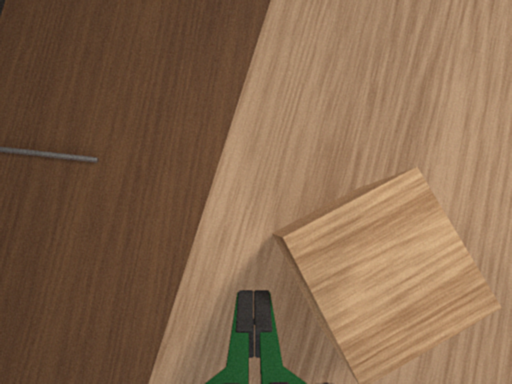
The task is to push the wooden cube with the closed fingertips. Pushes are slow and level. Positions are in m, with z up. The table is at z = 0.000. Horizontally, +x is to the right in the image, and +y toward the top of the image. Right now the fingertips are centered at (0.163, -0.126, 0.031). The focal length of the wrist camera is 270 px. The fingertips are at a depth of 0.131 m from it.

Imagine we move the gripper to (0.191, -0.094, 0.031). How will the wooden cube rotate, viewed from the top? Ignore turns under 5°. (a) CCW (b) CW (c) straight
b

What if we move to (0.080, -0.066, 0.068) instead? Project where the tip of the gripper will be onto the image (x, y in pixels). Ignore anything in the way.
(31, 162)

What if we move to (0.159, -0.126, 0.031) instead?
(244, 302)
